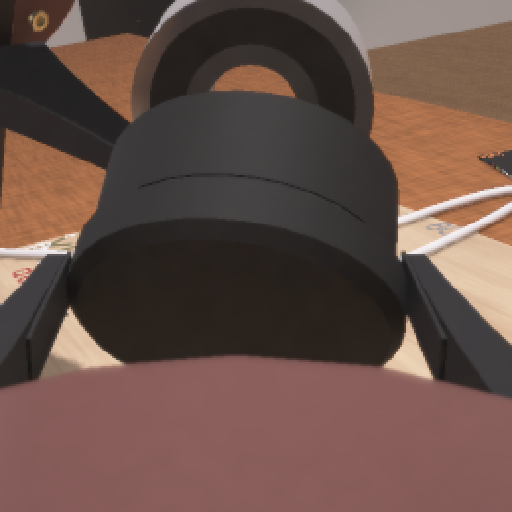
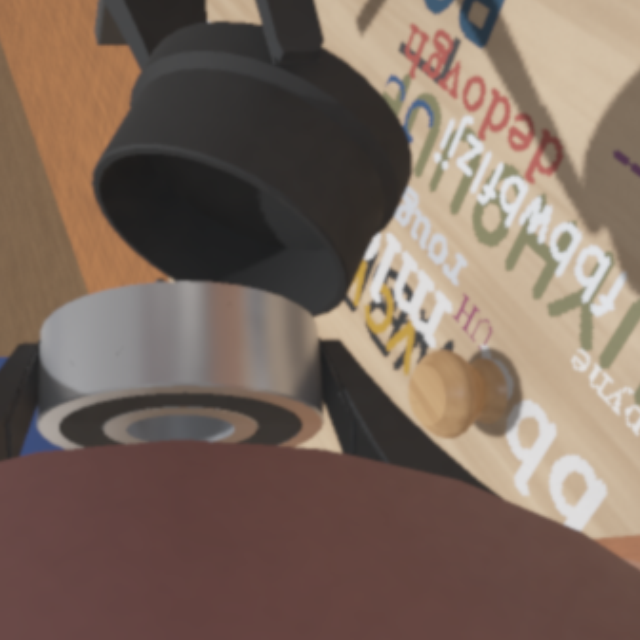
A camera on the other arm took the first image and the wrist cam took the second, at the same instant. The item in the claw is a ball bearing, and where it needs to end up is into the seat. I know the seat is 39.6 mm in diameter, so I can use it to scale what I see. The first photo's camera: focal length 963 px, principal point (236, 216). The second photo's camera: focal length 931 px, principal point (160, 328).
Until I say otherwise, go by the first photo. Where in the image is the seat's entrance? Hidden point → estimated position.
(252, 188)
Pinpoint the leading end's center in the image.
(251, 109)
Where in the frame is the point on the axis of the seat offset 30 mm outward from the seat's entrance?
(273, 46)
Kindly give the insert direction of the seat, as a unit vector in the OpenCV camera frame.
[-0.13, 0.80, -0.58]
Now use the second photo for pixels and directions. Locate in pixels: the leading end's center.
(179, 339)
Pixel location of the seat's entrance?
(214, 241)
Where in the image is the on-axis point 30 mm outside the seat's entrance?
(124, 410)
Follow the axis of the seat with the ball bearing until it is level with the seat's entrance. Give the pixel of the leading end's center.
(230, 241)
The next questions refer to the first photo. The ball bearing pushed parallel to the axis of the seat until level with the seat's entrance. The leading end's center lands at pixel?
(237, 196)
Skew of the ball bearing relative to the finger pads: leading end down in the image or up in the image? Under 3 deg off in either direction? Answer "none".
none
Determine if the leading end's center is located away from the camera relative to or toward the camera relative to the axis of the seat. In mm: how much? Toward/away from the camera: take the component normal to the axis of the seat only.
away, 2.4 mm
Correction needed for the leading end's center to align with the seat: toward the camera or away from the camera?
toward
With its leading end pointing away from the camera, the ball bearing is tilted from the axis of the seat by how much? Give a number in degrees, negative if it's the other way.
-27
